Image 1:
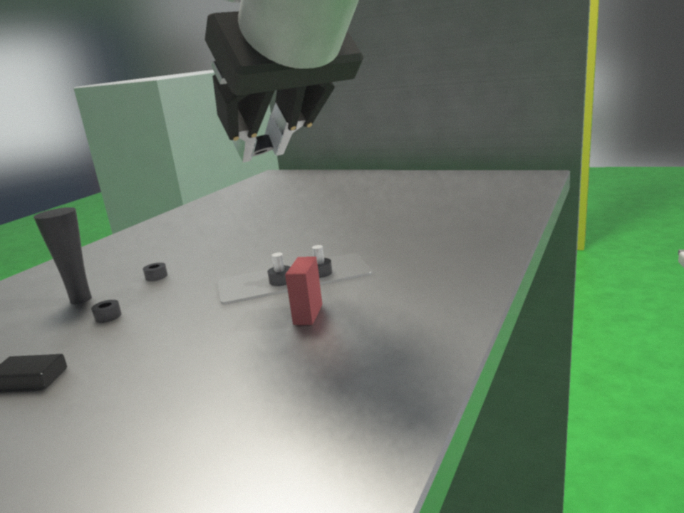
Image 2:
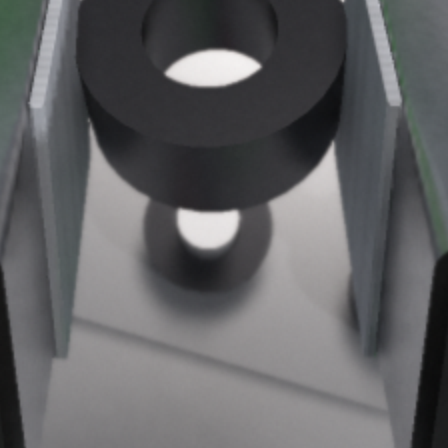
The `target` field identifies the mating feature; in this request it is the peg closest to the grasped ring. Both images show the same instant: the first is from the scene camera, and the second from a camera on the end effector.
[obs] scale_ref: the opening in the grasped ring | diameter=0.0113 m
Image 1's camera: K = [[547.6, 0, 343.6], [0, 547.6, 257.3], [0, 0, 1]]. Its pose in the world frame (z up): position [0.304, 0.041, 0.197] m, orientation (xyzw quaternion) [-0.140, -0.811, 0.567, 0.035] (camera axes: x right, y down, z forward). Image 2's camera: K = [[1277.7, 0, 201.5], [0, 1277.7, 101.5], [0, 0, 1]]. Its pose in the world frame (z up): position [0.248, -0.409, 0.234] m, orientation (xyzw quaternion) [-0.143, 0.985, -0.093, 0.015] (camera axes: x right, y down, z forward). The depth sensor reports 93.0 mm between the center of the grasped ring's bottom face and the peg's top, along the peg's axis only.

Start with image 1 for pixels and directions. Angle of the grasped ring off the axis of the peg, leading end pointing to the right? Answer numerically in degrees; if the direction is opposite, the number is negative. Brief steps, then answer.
Leading end at (261, 152)
10 mm back along its center line: (257, 140)
If it were straight, that would be at (259, 140)
The difference has a component of 2.2 px to the left
At about 1.19 px/mm, that's 2.2 / 1.19 = 1.8 mm
Its top leans asin(1.8 / 10) = 10° that way, so its leading end points to the right
Answer: 10

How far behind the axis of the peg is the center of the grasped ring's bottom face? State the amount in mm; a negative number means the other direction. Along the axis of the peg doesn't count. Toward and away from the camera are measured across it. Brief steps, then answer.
Leading end at (261, 152), peg at (277, 254)
Gap along the axis ≈ 93.0 mm
Pushed straight on, it lands at (277, 254)
Its miss has a component of 0.4 px away from the viewer
Scale that way ≈ 0.37 px/mm
Offset = 0.4 / 0.37 = 1.1 mm
Answer: 1.1

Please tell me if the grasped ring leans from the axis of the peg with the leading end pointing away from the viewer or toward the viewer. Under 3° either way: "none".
Toward

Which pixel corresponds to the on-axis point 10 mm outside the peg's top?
(275, 244)

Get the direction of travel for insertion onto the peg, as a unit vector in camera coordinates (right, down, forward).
[0.10, 0.93, 0.36]

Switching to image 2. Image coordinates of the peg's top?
(208, 217)

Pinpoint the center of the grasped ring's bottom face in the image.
(215, 102)

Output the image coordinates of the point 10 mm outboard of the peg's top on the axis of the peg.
(208, 211)

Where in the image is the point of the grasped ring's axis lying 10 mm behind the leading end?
(210, 38)

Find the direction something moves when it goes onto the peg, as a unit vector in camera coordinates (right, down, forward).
[0.00, 0.19, 0.98]

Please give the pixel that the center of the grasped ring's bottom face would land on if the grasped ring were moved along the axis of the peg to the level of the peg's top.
(211, 211)
